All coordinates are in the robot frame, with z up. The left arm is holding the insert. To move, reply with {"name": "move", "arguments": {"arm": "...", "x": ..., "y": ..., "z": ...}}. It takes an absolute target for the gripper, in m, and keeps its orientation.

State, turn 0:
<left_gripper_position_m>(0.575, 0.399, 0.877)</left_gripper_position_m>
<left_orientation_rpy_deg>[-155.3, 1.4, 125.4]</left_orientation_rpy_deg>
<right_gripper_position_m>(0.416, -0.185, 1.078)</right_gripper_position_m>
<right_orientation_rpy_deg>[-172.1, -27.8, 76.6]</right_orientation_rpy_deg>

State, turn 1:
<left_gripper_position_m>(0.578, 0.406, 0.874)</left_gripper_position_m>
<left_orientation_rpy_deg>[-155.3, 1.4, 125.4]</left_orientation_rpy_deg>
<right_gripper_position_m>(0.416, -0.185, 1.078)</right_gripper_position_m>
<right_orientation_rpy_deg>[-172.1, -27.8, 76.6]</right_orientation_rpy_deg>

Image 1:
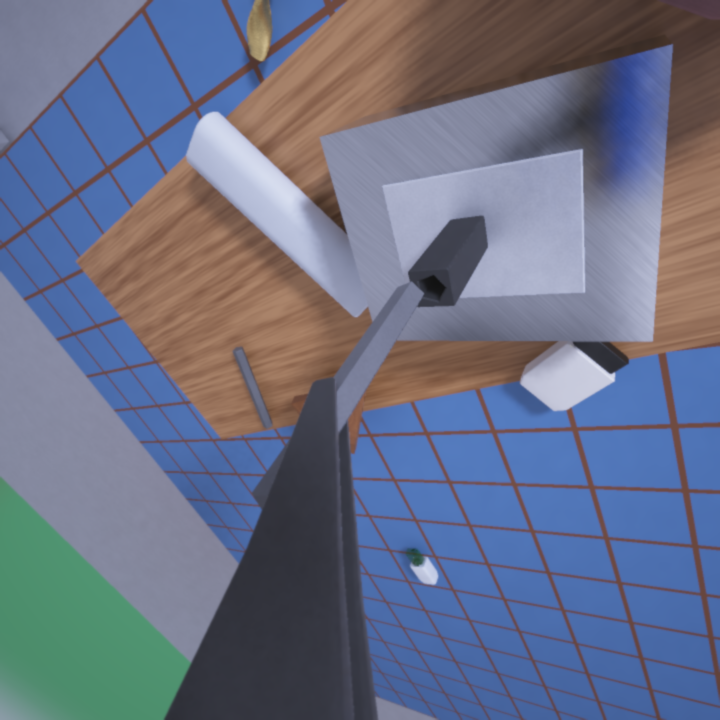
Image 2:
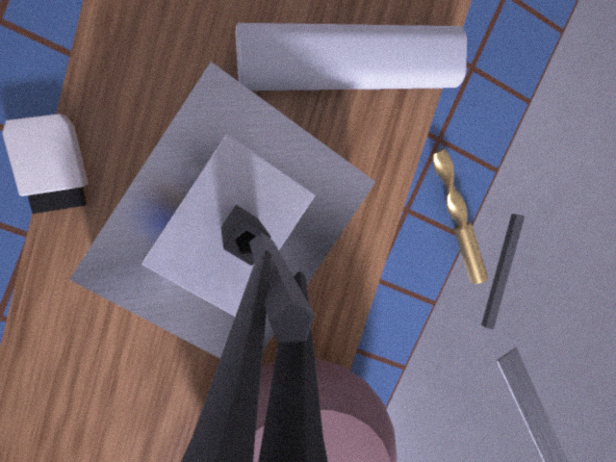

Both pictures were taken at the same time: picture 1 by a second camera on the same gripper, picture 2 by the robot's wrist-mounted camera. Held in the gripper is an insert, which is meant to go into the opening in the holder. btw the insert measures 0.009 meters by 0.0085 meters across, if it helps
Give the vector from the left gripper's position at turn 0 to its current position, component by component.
(0.003, 0.007, -0.003)
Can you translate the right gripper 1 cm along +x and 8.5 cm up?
{"name": "move", "arguments": {"arm": "right", "x": 0.426, "y": -0.185, "z": 1.163}}
